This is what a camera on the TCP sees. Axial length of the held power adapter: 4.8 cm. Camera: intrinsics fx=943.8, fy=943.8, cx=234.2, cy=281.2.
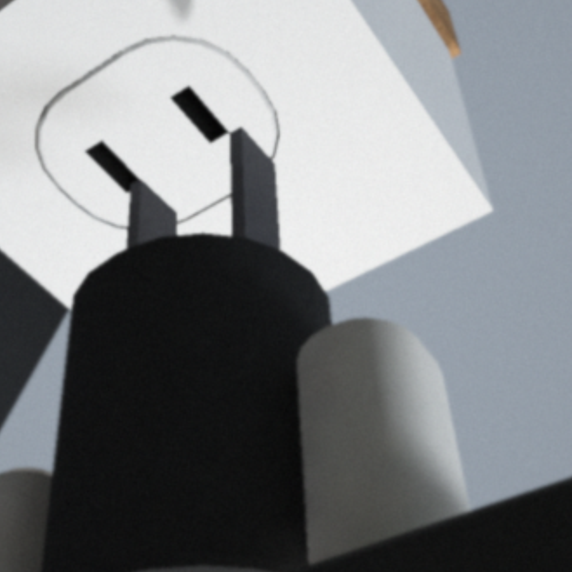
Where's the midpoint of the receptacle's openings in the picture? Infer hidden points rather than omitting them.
(156, 141)
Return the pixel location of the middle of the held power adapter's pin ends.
(202, 171)
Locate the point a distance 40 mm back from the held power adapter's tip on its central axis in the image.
(200, 530)
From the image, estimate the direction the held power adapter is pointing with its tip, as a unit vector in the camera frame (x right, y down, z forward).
[-0.02, -0.77, 0.63]
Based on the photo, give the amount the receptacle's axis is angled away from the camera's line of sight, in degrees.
35.2°
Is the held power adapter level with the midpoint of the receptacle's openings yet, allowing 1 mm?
No
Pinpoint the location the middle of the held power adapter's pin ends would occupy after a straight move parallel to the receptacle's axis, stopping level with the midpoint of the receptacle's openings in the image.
(206, 117)
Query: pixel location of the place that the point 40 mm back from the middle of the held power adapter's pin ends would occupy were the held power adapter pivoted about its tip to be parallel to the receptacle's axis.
(173, 494)
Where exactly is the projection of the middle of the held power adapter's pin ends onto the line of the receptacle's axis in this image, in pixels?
(147, 196)
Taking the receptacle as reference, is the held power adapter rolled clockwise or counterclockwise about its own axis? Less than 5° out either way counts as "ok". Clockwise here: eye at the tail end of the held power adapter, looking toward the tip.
ok
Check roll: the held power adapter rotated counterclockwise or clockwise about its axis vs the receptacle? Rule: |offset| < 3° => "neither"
neither
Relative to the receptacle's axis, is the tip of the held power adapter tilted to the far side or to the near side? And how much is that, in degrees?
Near side, 7.2°
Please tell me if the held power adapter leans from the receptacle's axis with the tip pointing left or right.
Left
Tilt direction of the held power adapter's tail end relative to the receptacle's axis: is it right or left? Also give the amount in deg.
Right, 3.7°
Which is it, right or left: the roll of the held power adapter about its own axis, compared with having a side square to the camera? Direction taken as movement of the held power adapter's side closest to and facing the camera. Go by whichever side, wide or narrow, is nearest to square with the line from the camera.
Left
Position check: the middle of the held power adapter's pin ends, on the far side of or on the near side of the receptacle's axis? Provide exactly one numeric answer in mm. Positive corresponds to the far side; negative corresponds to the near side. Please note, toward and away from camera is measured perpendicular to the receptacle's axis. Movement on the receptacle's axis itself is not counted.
-4.2
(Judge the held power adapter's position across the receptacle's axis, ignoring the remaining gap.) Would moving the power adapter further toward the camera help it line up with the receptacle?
No
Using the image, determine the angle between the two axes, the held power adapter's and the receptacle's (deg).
8.1°
